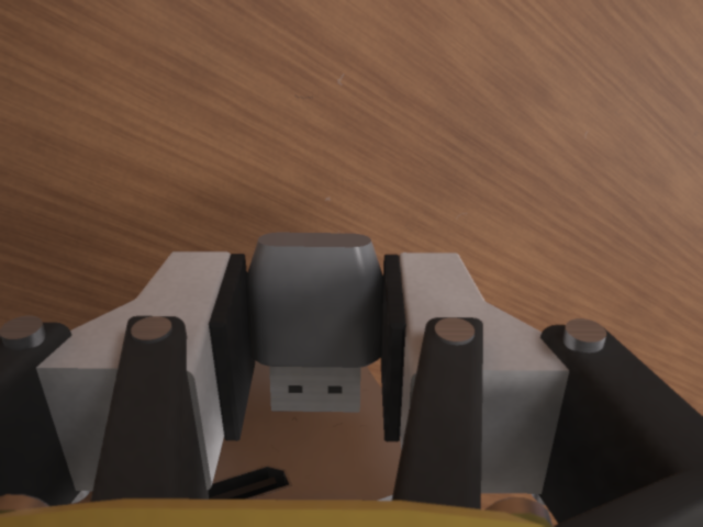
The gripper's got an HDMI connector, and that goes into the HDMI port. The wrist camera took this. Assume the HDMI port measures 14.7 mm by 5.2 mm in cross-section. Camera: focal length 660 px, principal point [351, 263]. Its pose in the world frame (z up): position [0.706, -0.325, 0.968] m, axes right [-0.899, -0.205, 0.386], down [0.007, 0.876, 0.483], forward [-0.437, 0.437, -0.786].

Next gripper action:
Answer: Tilt the HDMI connector's tail end 2 degrees left and 9 degrees towards the camera, pivoting on its leading end. Roll it 23 degrees counterclockwise, as seen from its tail end. Move the HDMI connector 13.0 mm left and 2.1 mm towards the camera. Then push it straight in.

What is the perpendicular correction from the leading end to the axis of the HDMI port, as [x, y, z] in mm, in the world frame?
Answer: [12.8, 2.9, -1.1]

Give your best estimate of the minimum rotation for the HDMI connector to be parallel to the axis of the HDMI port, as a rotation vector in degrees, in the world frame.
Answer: [-8, -2, 4]

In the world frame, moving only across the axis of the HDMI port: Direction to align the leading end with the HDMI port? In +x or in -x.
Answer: +x

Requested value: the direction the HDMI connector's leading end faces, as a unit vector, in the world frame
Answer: [-0.15, 0.98, 0.14]
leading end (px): [316, 404]
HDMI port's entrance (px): [242, 486]
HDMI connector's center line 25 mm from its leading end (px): [315, 260]
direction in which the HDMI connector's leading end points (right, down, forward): [-0.01, 0.92, 0.38]
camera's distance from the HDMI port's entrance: 11.8 cm
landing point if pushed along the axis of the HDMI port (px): [318, 468]
